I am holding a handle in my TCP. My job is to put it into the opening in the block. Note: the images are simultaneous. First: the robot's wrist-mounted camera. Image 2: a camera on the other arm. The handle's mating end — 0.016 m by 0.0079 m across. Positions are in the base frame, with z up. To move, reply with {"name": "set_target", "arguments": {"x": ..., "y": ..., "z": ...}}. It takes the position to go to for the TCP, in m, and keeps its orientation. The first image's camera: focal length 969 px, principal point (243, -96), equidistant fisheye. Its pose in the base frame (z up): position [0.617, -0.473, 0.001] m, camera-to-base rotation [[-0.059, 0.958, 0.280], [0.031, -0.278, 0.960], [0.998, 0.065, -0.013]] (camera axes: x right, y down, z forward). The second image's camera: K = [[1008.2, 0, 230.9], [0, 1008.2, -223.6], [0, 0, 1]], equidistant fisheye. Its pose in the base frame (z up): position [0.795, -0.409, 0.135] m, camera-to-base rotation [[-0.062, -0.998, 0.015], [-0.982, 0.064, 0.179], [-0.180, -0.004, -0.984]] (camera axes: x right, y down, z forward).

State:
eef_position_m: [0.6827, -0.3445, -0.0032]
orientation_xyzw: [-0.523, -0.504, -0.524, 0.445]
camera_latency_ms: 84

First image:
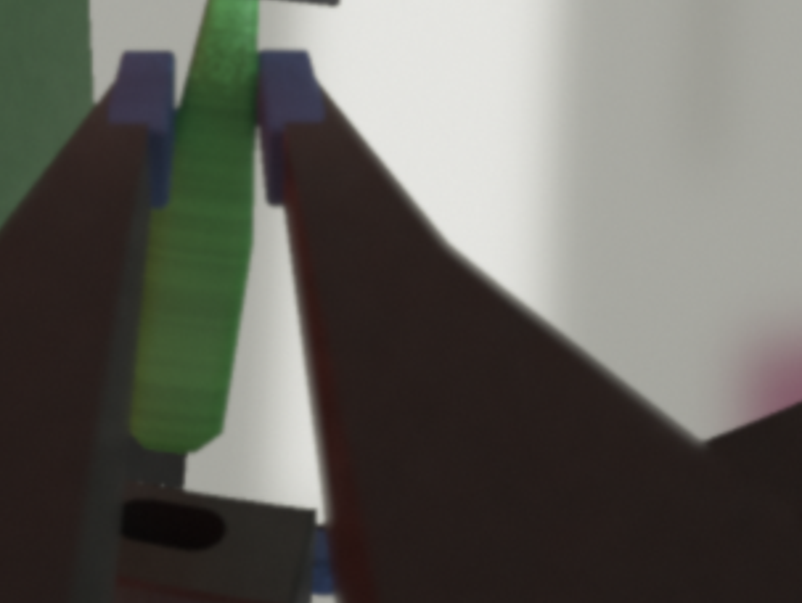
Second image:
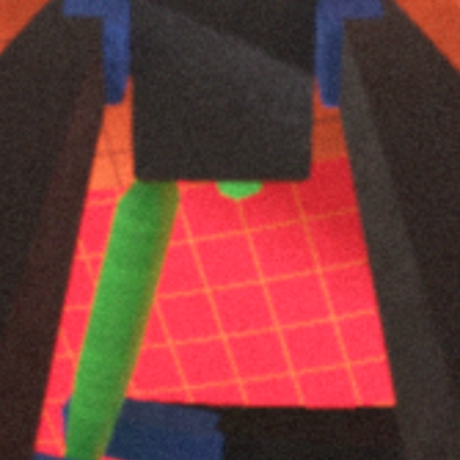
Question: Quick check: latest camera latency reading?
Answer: 84 ms
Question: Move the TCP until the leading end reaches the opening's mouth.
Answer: {"name": "set_target", "arguments": {"x": 0.6925, "y": -0.3535, "z": -0.0025}}
